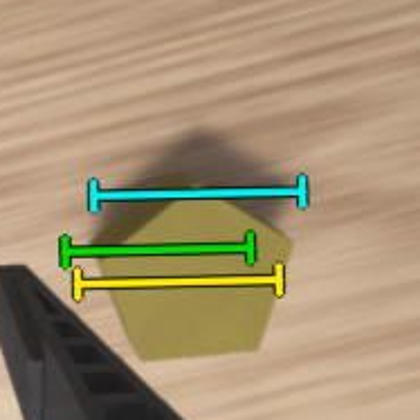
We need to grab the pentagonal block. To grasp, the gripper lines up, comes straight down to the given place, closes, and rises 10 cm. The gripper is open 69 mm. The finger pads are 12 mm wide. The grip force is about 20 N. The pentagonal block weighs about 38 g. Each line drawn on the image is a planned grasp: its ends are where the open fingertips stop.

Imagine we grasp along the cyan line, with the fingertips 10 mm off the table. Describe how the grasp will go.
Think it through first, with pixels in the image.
Open fingertips: (93, 195) and (302, 191)
Way in: clear.
The fingers overlap it by 6 mm from their tips.
They meet a corner or a slope.
That's too steep for friction to hold.
Answer: It slips out as the fingers close.
